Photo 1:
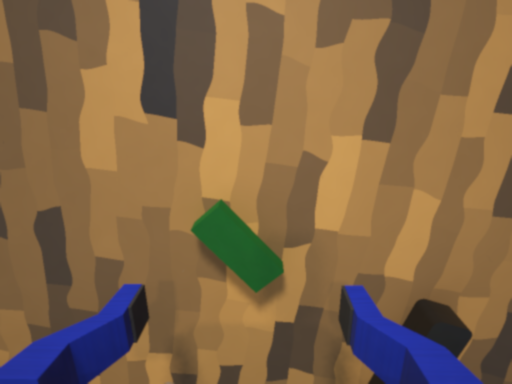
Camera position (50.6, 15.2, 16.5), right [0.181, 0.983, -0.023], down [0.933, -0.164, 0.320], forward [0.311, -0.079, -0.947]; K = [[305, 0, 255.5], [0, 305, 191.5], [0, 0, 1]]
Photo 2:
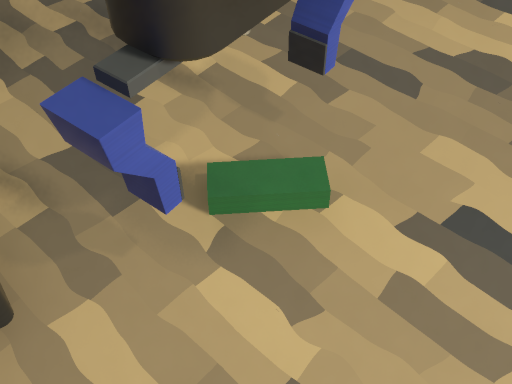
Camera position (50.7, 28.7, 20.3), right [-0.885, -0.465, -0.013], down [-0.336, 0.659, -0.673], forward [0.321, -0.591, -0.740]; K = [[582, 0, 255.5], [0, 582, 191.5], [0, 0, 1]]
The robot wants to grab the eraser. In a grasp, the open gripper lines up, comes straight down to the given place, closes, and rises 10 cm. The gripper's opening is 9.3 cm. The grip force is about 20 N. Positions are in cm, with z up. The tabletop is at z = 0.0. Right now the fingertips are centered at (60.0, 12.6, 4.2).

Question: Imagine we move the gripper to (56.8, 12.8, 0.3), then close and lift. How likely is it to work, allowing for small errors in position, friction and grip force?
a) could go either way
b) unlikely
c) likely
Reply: a
